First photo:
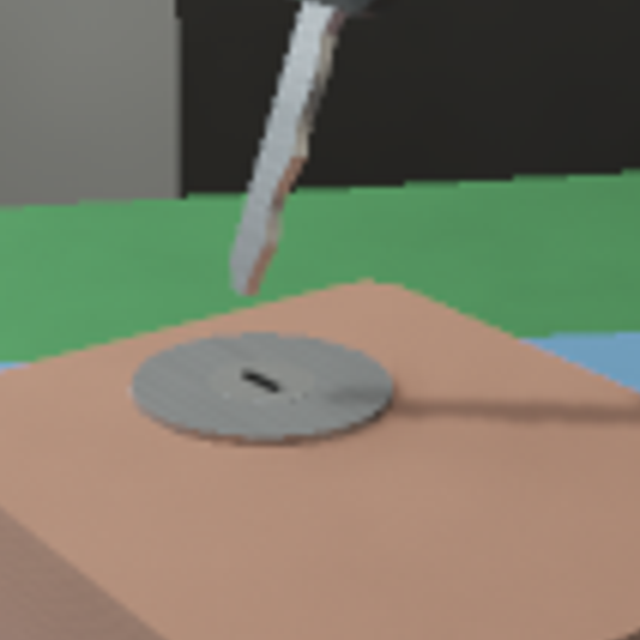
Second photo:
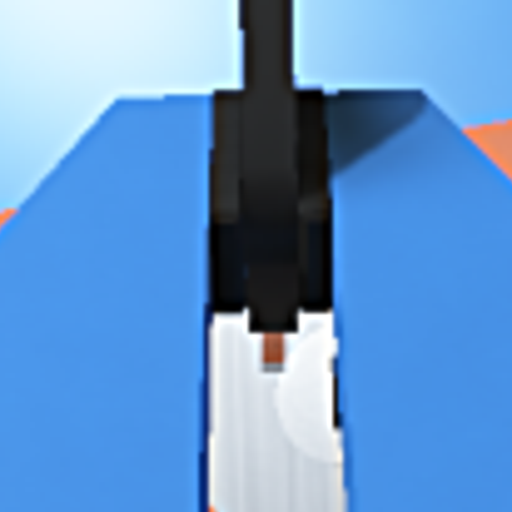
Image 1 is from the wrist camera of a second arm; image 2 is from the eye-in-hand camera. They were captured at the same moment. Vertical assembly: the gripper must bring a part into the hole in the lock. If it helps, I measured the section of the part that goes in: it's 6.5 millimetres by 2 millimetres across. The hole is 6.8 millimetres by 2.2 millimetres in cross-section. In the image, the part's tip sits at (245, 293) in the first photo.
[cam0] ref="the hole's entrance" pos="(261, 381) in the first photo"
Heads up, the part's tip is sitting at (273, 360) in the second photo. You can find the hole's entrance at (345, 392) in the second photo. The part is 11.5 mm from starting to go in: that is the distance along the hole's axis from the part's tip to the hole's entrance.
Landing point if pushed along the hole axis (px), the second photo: (319, 395)
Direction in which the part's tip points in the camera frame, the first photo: [-0.27, 0.96, 0.13]
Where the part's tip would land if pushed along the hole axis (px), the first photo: (245, 386)
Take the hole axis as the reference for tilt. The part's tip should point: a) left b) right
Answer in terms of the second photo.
b
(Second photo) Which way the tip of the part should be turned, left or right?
It should be turned to the right.
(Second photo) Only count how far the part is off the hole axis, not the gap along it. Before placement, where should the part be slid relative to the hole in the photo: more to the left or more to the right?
It should be slid more to the right.
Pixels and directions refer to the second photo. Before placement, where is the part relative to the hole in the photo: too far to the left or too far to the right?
It's too far to the left.
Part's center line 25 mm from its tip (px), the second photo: (271, 253)
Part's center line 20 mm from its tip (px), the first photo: (293, 125)
